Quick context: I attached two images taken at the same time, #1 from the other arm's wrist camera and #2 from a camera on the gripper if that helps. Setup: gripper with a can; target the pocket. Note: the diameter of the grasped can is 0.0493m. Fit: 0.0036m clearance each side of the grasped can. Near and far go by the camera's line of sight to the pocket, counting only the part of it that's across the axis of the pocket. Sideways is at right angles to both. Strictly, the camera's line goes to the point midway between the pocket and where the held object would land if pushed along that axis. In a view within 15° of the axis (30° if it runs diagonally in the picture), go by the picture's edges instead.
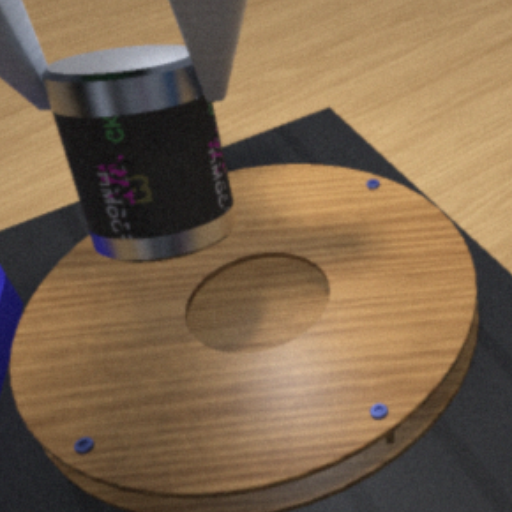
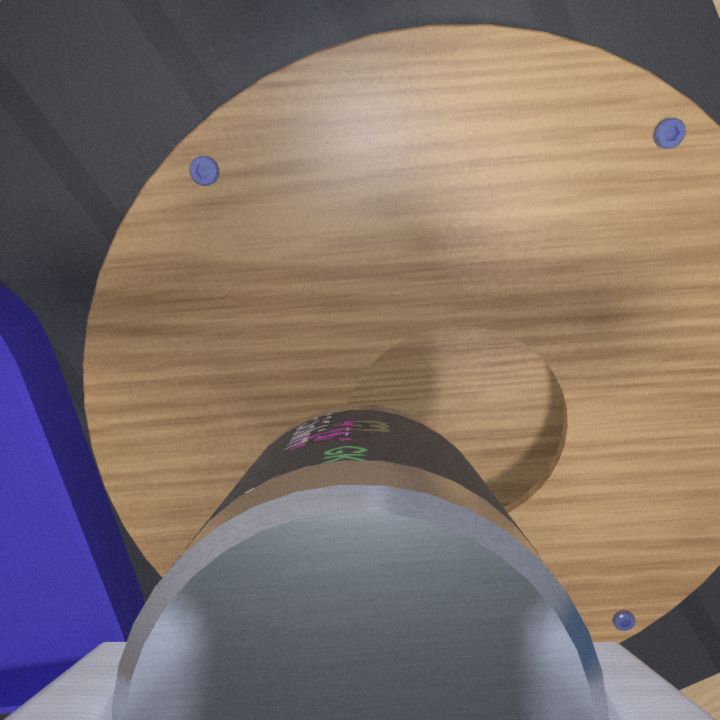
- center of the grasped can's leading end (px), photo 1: (168, 235)
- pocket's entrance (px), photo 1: (258, 299)
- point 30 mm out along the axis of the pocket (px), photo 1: (239, 242)
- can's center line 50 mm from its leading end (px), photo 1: (132, 98)
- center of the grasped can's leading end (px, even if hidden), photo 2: (362, 526)
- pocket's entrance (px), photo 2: (455, 433)
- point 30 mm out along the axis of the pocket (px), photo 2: (476, 500)
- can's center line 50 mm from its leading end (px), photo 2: (360, 667)
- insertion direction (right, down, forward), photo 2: [0.00, -0.35, 0.94]
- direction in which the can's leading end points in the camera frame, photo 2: [0.01, -0.06, 1.00]
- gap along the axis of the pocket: 36.4 mm
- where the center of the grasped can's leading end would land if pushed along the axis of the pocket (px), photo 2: (361, 440)
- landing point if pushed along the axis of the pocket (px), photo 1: (197, 306)
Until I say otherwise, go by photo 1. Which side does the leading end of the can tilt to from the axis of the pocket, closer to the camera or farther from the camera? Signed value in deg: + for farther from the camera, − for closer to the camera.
-15.9
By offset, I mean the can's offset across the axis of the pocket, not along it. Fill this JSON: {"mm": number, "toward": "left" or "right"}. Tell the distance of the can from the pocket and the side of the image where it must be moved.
{"mm": 22.4, "toward": "right"}
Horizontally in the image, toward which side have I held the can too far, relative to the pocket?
The left.
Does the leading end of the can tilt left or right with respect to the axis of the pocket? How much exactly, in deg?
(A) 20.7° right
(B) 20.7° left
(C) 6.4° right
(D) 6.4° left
D
